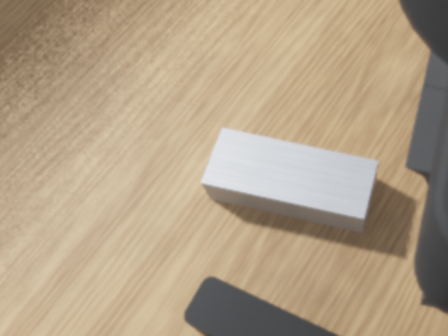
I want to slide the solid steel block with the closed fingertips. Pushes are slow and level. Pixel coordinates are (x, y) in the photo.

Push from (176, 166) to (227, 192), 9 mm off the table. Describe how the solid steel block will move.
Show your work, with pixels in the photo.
In the photo, it goes mostly right.
The center of mass is at (292, 180).
The push's line passes below the center of mass.
Pushing right, below the center of mass, turns it counterclockwise.
Answer: It slides, and turns counterclockwise by about 10° (seen from above).
